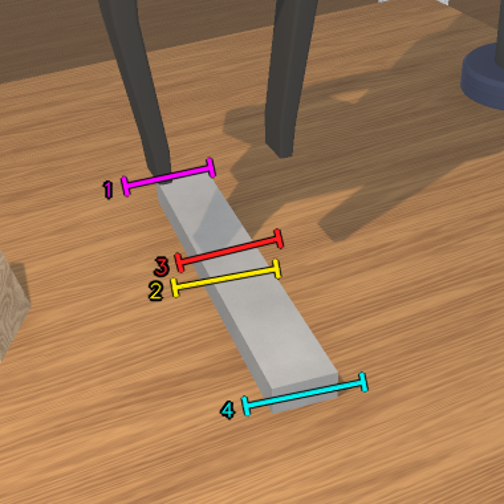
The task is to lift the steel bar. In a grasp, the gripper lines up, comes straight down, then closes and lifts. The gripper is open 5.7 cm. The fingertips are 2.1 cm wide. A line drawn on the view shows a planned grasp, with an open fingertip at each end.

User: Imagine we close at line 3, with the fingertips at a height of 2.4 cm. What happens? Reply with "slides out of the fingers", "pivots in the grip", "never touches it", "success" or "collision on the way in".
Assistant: never touches it
